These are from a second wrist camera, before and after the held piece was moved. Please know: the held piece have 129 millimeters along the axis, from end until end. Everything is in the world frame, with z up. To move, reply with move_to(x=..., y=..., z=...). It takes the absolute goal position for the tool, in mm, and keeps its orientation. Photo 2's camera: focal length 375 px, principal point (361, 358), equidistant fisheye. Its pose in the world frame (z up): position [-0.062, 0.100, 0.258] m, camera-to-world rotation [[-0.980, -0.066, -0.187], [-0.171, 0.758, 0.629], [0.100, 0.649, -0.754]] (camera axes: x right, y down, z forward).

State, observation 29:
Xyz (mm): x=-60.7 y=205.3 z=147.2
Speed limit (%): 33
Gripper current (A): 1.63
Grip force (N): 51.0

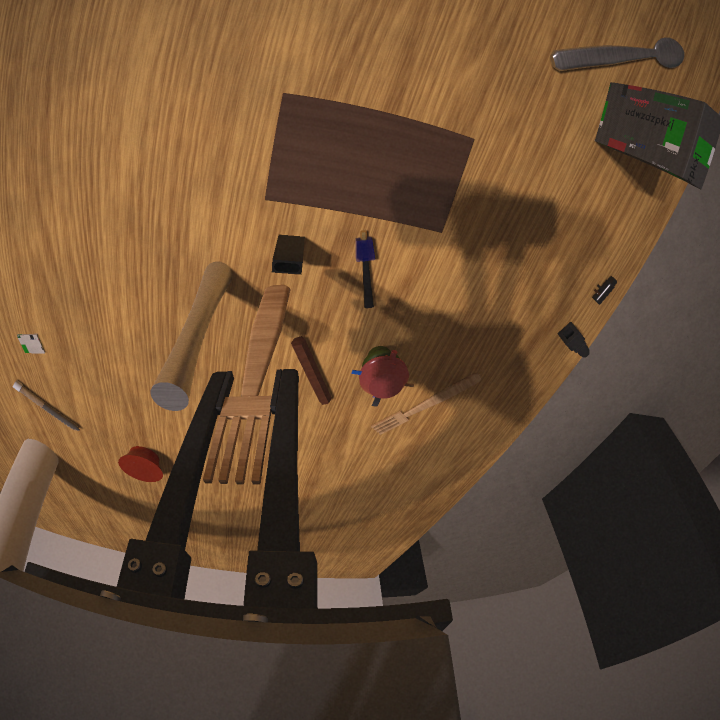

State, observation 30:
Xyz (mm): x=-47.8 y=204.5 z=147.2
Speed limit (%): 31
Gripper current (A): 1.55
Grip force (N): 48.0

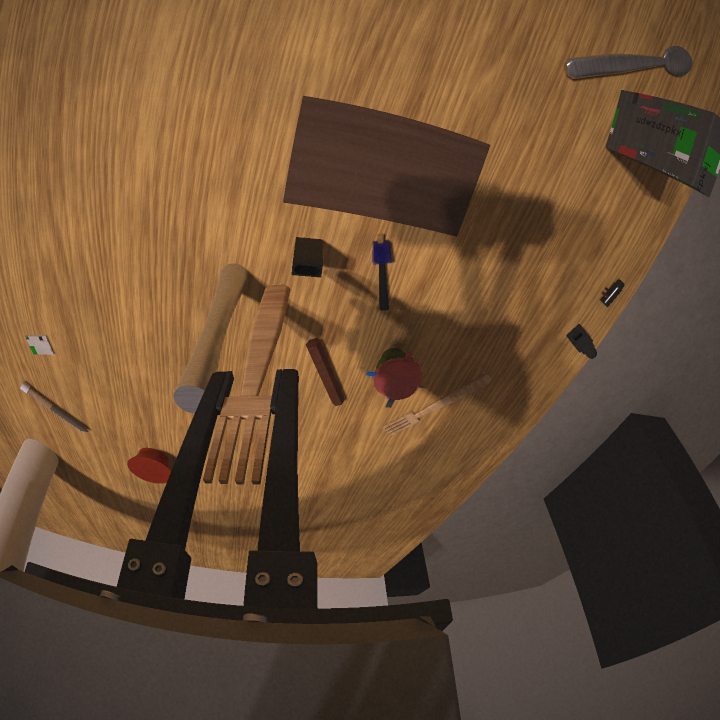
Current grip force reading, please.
48.0 N

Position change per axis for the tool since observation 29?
x=12.9 y=-0.8 z=0.0

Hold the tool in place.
move_to(x=-47.8, y=204.5, z=147.2)
